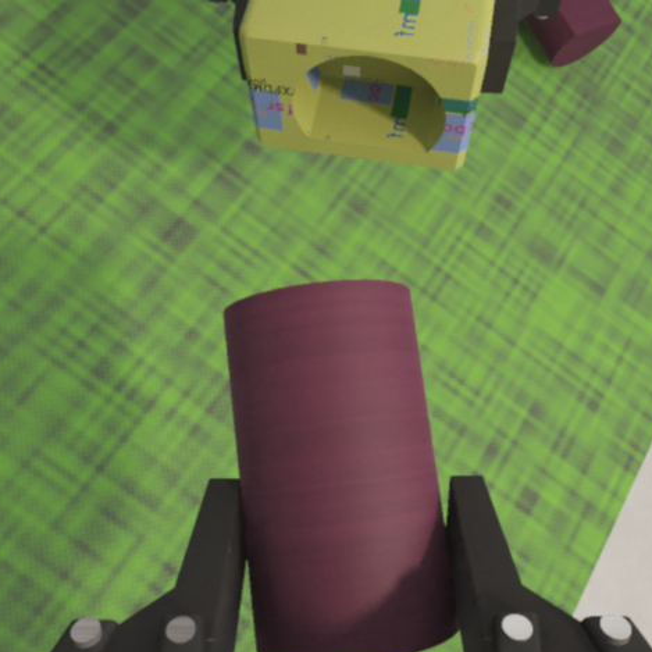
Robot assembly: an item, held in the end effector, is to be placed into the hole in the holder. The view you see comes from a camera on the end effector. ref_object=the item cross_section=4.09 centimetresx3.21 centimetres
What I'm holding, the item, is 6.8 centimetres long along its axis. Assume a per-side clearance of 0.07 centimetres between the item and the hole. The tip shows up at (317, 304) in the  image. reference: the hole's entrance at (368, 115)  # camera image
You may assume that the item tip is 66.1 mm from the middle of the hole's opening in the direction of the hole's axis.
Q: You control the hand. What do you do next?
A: Tilt the item's rear end 19° left and 14° closer to the camera, pivoting on its tip. Move the item 3 mm right and 13 mm farther from the camera. Then slide it straight in.
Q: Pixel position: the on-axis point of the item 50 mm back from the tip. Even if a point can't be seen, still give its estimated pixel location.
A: (346, 540)
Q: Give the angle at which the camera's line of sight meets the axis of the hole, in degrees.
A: 49°
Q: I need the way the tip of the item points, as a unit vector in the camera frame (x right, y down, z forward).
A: [-0.12, -0.98, 0.18]
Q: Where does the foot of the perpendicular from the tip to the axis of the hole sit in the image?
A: (323, 331)
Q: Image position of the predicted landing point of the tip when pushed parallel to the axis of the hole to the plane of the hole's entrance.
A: (366, 78)
